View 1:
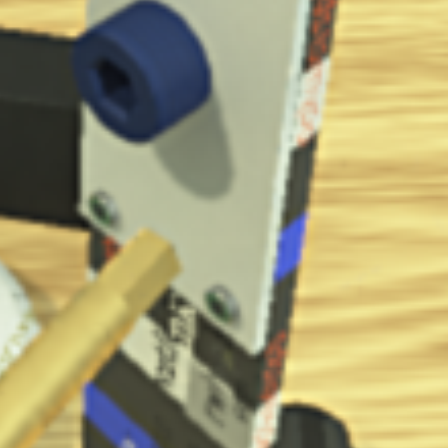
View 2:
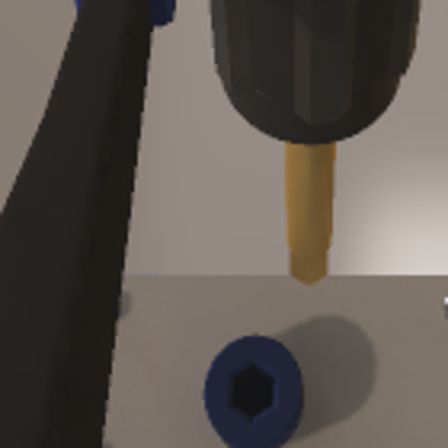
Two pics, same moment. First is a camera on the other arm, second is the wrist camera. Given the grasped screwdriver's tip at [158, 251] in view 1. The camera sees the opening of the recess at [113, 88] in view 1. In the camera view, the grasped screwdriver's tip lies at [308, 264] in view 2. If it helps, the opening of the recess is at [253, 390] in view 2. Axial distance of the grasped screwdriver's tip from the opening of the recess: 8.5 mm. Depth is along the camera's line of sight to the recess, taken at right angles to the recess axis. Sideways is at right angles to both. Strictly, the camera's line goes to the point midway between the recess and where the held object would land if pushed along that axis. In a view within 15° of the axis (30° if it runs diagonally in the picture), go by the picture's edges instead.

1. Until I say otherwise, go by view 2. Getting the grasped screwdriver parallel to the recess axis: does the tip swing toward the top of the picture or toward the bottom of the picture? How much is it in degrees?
Up, 9°
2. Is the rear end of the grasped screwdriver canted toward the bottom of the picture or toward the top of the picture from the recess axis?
Up
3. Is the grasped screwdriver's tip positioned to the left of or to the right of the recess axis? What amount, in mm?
Right, 8.7 mm
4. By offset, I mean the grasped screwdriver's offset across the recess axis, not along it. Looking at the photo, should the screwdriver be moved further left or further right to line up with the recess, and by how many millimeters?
Further left, 8.7 mm
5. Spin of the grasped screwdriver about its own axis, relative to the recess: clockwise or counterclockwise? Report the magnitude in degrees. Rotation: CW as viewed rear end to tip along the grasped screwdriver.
0°
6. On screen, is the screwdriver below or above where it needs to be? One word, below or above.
above
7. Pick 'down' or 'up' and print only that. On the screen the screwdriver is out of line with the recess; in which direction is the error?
up
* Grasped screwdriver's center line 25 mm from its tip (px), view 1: [22, 402]
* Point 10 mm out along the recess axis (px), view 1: [53, 126]
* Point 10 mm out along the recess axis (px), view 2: [249, 379]
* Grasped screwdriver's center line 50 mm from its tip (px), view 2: [310, 102]
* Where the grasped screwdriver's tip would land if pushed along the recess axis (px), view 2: [309, 276]
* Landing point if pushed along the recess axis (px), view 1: [208, 214]
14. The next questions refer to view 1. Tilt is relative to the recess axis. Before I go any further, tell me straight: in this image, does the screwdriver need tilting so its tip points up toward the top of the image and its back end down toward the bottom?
No
